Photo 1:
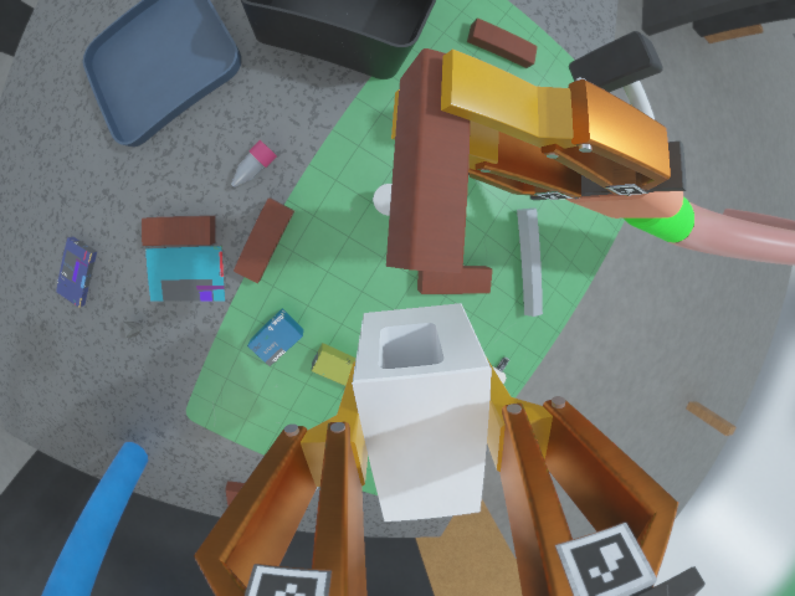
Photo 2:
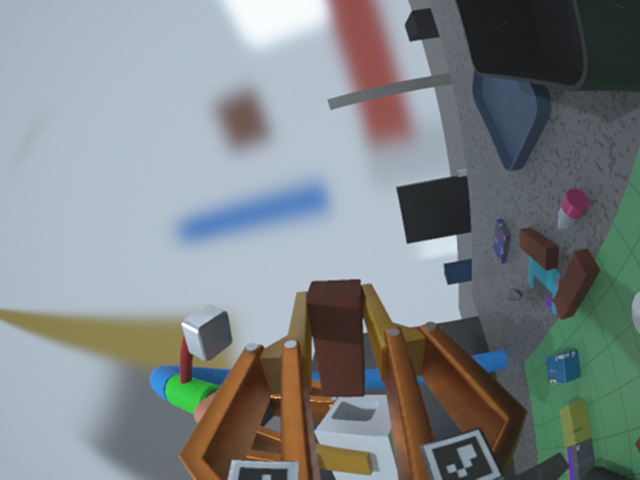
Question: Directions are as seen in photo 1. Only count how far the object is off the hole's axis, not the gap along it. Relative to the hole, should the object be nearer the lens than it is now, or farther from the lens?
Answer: Nearer
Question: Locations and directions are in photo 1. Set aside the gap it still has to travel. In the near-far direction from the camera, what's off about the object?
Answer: It's too far from the camera.
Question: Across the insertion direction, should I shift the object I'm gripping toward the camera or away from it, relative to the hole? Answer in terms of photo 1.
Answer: I should shift it toward the camera.
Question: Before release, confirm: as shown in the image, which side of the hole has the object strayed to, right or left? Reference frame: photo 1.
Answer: Right
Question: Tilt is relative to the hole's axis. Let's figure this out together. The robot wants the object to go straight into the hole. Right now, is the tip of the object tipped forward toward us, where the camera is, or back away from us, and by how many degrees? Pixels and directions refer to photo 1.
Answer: Forward toward us, 16 degrees.
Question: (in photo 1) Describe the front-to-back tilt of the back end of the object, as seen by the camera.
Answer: Leaning away from the camera
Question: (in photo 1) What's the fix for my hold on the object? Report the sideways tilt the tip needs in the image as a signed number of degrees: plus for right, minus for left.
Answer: 9°
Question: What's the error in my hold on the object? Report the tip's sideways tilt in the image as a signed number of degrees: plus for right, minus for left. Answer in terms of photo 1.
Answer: -9°
